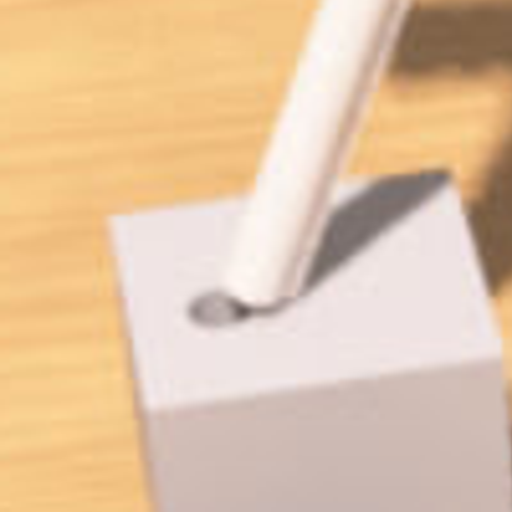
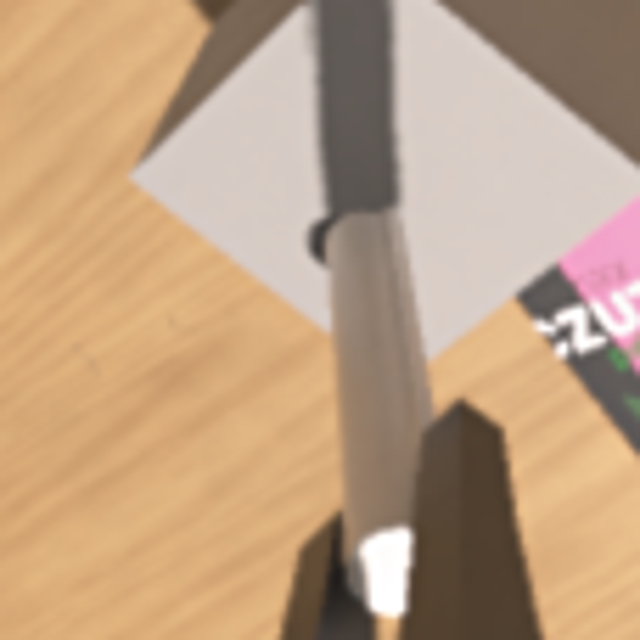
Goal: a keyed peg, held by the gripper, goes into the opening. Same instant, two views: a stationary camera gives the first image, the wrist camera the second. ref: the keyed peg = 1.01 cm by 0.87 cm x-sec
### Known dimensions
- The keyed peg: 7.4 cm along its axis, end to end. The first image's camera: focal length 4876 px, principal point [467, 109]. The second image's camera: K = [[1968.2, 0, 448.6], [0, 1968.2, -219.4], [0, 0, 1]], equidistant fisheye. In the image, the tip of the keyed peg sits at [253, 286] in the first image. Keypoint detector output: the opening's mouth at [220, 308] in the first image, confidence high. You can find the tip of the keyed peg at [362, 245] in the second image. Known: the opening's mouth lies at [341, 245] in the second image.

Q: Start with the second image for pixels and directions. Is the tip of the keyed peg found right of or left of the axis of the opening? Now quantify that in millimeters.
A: 2.4 mm right

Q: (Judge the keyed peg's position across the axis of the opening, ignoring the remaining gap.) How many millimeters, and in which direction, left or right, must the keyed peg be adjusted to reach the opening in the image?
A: 2.4 mm, left

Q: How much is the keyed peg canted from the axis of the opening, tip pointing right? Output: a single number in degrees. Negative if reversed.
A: -9.2

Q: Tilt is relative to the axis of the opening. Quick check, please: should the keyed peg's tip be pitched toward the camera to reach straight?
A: Yes

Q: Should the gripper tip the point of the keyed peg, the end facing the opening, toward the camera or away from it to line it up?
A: Toward the camera

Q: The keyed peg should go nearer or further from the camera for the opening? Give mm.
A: Further, 3.8 mm.

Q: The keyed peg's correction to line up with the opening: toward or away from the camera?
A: Away
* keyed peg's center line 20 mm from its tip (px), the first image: [298, 164]
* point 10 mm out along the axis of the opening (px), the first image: [214, 247]
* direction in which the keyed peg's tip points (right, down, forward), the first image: [-0.31, 0.80, 0.51]
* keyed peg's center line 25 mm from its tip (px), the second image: [372, 332]
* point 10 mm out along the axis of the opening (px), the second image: [321, 296]
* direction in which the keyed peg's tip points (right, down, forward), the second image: [-0.08, -0.15, 0.99]
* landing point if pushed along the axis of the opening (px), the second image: [368, 228]
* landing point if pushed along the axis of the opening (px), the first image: [255, 306]
